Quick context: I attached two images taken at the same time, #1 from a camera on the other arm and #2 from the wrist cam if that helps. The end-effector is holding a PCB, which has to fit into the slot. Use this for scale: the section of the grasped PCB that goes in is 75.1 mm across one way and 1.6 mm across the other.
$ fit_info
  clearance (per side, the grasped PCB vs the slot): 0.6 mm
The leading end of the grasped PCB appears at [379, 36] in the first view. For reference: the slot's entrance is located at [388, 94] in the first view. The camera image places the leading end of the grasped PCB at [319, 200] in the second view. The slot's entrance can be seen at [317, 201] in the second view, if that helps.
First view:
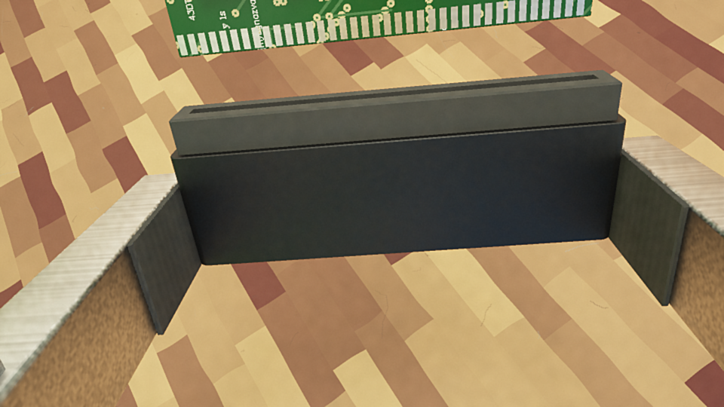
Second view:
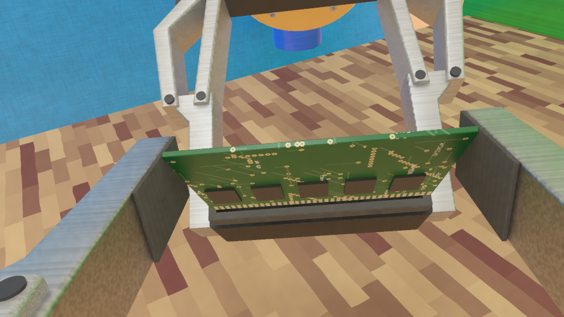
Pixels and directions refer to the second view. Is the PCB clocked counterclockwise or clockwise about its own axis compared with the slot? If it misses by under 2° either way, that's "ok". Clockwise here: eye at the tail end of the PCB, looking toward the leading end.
ok

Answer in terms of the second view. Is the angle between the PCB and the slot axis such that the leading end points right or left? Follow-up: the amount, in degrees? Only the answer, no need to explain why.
0°

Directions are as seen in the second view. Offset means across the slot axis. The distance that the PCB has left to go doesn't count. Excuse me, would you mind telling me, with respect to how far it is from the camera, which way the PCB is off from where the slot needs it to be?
Too near the camera

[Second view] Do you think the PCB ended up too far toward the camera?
Yes

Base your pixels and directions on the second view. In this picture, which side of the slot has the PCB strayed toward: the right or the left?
It has strayed toward the right.

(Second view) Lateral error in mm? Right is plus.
1 mm
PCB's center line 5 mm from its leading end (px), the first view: [377, 8]
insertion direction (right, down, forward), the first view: [0.09, 0.88, 0.47]
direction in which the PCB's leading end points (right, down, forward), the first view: [0.10, 0.88, 0.47]
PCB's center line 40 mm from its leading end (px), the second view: [316, 155]
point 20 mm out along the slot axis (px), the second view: [315, 184]
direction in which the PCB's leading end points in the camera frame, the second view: [0.10, 0.38, 0.92]
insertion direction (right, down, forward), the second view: [0.11, 0.38, 0.92]
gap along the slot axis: 10 mm
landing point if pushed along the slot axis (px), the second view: [319, 208]
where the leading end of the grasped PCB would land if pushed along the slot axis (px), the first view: [383, 90]

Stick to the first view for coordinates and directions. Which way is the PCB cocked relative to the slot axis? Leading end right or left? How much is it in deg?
0°

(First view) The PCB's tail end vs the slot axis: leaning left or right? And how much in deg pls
0°
